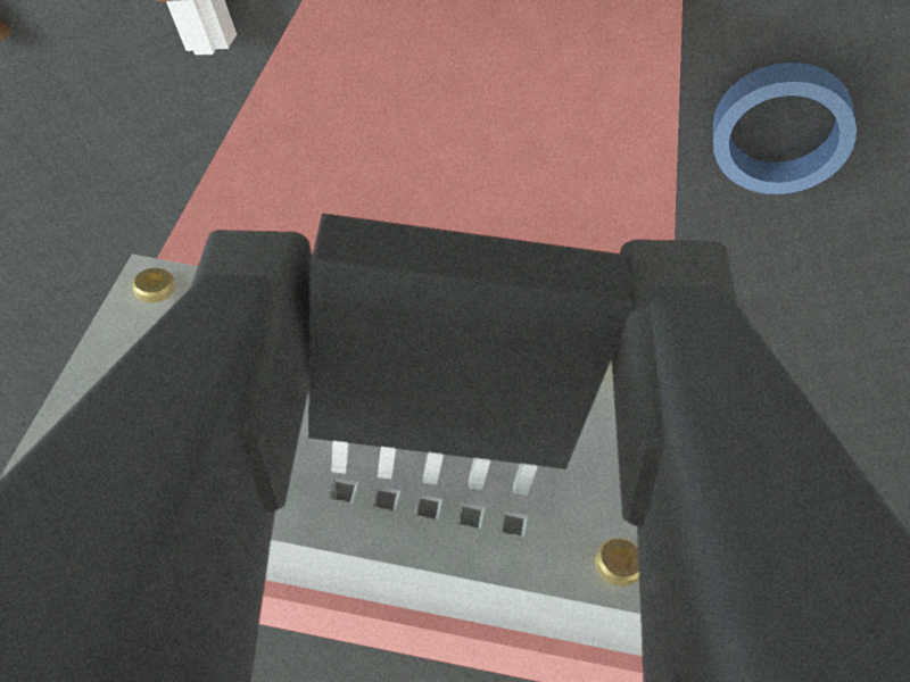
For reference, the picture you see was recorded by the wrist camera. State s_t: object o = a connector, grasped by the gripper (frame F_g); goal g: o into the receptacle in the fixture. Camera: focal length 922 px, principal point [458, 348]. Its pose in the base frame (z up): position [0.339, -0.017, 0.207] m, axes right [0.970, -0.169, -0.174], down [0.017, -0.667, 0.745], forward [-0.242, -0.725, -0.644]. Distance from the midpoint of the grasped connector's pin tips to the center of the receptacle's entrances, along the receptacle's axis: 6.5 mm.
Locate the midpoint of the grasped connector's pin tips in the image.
[430, 477]
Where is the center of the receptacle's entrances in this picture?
[427, 507]
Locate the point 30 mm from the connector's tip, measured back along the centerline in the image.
[467, 295]
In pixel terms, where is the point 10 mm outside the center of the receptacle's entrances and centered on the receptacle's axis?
[433, 460]
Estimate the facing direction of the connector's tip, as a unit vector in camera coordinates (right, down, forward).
[-0.13, 0.63, 0.76]
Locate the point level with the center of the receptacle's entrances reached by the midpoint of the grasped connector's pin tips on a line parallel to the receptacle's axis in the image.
[427, 507]
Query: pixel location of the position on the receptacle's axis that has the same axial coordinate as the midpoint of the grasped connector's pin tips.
[431, 477]
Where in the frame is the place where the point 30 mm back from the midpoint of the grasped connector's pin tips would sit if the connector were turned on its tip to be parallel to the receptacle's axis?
[450, 292]
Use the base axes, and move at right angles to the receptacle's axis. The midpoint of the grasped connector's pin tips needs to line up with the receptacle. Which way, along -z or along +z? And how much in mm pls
-z, 0.1 mm
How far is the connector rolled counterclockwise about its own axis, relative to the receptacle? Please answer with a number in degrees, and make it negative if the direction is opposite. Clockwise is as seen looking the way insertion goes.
7
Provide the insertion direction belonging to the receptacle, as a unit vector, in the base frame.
[-0.25, -0.97, 0.00]
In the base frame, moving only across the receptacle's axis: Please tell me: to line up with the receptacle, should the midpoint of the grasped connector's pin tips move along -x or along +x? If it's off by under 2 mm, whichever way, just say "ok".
ok
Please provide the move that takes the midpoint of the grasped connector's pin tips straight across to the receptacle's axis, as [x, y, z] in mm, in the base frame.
[0.1, 0.0, -0.1]
